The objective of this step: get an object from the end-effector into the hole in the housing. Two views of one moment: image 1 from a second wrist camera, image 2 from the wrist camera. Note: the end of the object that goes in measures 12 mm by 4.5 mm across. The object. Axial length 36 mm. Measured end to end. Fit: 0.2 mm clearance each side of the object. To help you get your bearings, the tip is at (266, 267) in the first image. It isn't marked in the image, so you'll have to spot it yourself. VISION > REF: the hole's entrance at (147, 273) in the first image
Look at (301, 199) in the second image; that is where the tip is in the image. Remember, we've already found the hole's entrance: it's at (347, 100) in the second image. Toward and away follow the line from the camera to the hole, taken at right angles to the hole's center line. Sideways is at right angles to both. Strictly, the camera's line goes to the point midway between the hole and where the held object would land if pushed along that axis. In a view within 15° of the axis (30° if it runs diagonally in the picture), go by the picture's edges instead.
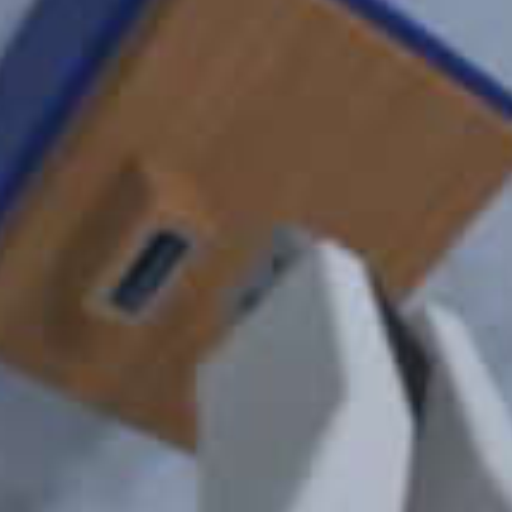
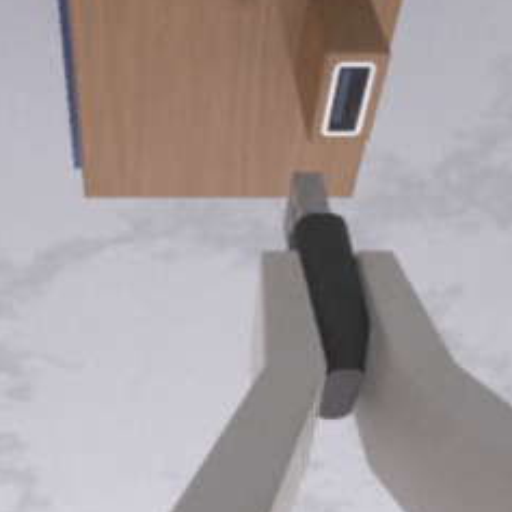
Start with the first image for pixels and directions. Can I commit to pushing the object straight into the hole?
No. Shift the object 13.3 mm left and 0.5 mm to the far side. Then guide it straight in.
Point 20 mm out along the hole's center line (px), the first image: (174, 358)
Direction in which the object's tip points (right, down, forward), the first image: [-0.10, -0.47, 0.88]
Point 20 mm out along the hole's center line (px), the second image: (372, 185)
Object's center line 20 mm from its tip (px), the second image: (320, 296)
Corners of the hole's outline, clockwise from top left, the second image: (339, 66), (371, 66), (355, 131), (325, 131)
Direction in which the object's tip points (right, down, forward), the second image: [0.00, -0.74, 0.67]
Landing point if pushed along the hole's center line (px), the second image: (293, 156)
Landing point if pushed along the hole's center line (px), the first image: (246, 227)
